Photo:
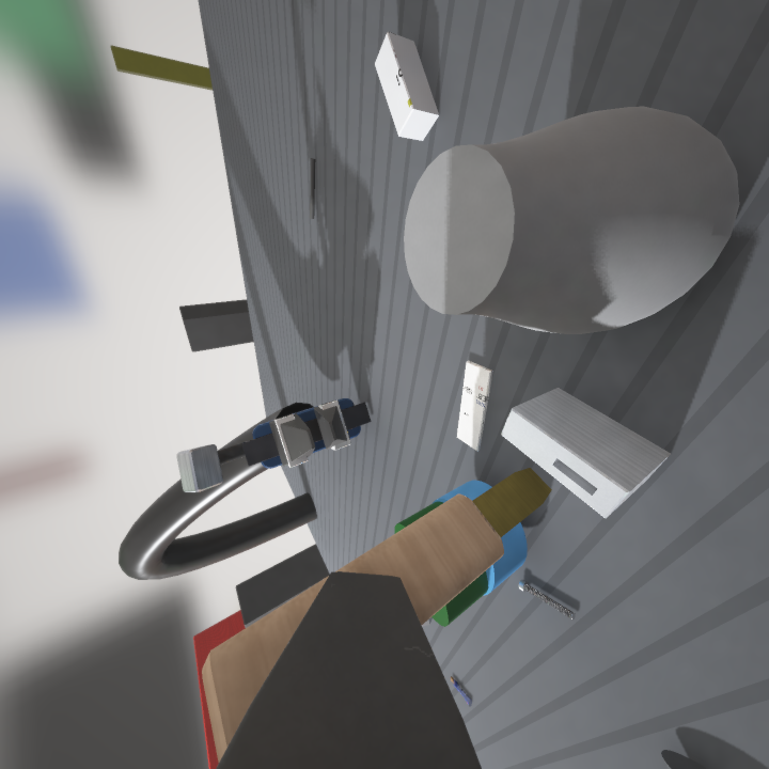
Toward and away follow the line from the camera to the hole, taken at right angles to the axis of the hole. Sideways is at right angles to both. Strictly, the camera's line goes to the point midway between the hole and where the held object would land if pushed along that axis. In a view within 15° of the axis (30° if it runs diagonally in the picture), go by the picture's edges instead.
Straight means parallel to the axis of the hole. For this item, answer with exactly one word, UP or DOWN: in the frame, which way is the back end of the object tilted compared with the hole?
DOWN

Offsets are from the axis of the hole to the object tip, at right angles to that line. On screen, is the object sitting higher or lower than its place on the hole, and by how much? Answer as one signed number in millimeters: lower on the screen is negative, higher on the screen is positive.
+6 mm

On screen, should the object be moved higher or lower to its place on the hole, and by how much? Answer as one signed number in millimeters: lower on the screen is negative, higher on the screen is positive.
-6 mm

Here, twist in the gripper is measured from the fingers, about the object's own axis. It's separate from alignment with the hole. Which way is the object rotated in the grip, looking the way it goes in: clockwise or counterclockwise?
clockwise

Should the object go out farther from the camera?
No

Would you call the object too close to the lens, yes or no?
No

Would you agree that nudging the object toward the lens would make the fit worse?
No

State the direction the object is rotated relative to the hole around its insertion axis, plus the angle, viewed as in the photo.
clockwise, 11°

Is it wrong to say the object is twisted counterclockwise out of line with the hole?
Yes
